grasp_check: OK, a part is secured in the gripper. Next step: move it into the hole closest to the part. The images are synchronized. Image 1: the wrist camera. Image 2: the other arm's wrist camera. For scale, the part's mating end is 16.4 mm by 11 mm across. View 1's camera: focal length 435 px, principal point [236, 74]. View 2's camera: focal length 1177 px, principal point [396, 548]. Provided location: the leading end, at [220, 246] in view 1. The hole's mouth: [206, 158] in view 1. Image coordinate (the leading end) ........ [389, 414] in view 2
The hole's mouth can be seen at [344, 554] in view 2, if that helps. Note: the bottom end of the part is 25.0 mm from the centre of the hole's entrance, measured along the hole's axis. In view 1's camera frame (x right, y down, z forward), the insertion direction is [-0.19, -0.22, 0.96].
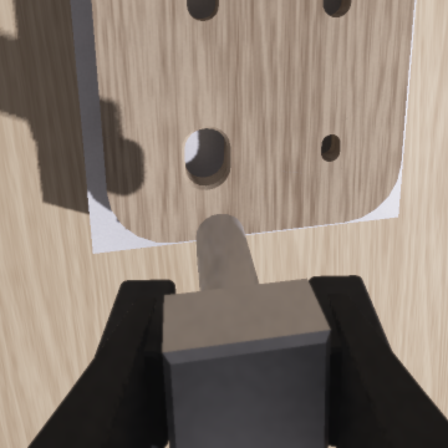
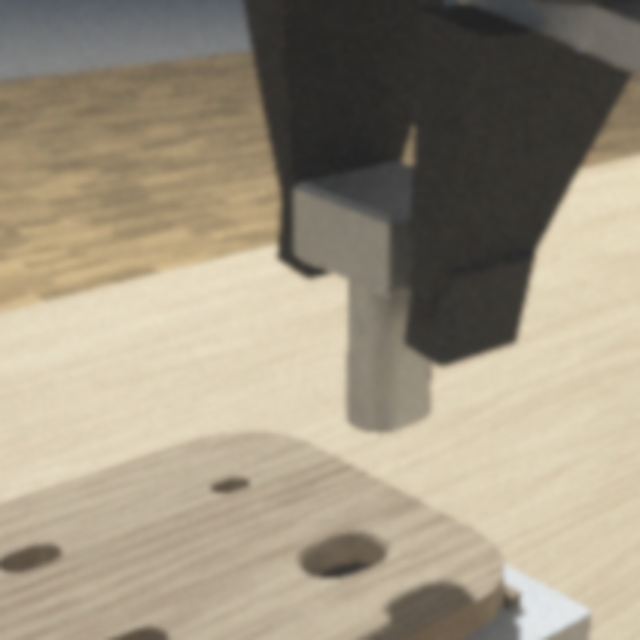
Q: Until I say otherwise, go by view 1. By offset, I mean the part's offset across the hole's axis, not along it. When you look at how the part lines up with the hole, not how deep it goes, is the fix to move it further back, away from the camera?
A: No
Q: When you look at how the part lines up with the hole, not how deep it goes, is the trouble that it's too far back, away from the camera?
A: Yes
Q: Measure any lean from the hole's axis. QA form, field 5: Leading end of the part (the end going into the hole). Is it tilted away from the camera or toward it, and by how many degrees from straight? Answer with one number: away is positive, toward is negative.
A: 1.9°
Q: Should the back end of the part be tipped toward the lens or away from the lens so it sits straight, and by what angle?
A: Away from the lens, 1.9°
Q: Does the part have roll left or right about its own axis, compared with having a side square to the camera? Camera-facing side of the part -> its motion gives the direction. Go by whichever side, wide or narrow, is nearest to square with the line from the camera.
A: right
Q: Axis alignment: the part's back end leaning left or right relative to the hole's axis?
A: left
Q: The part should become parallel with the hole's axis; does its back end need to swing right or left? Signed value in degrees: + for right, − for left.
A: +2.6
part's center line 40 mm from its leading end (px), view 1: [250, 413]
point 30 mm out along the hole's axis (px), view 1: [224, 215]
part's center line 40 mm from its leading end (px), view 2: [394, 190]
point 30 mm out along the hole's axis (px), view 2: [341, 404]
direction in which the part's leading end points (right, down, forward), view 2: [-0.02, 0.83, 0.55]
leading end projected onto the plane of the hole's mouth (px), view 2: [388, 536]
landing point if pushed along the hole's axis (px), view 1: [206, 194]
